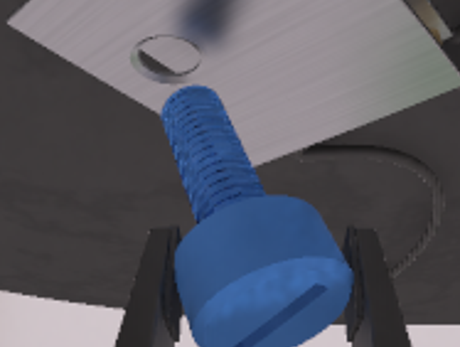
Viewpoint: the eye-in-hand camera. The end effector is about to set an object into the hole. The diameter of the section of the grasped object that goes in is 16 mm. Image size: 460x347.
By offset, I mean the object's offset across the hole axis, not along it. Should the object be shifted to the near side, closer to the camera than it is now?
Yes
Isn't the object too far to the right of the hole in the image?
Yes
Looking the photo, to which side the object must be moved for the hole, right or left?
Left
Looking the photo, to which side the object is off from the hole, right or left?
Right
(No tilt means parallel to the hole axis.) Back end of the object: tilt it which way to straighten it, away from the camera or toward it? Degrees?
Away from the camera, 22°
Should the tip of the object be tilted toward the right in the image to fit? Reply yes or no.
yes
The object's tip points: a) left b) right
a
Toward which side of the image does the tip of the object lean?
Left
